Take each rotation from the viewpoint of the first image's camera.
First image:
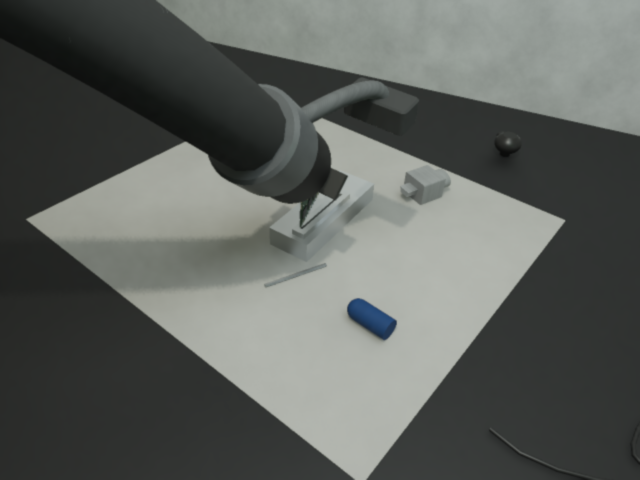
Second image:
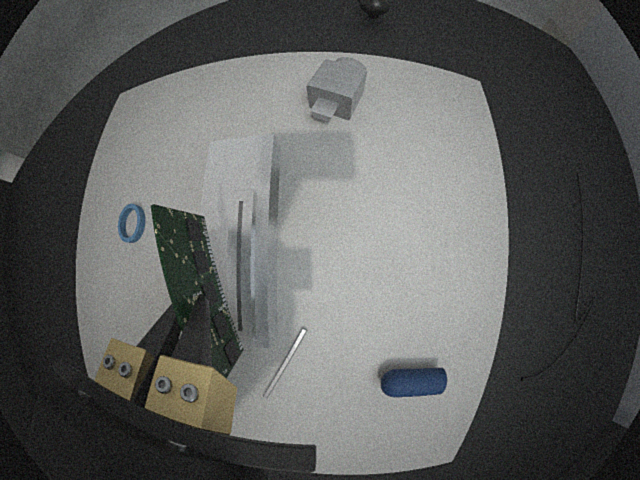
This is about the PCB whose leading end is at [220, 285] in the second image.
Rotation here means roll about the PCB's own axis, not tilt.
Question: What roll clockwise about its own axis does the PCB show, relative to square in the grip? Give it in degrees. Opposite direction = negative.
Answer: -15

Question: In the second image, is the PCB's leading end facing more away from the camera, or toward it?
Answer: Away

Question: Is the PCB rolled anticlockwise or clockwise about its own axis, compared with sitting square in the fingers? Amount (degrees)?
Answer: Anticlockwise, 15°
